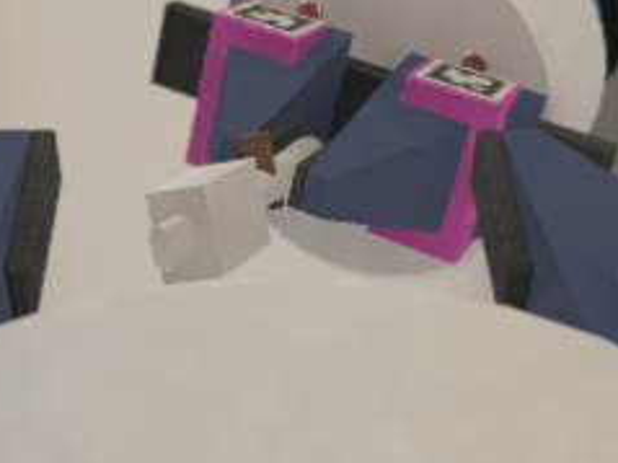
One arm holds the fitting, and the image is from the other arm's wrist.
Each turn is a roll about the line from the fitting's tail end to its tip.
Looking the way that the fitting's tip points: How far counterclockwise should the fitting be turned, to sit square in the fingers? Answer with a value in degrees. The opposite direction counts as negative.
28
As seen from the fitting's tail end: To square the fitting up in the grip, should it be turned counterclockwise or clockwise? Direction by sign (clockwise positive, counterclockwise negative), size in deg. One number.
-28
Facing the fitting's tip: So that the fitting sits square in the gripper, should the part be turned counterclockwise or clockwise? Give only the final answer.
clockwise
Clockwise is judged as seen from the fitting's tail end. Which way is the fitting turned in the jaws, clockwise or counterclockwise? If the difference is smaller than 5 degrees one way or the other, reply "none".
clockwise
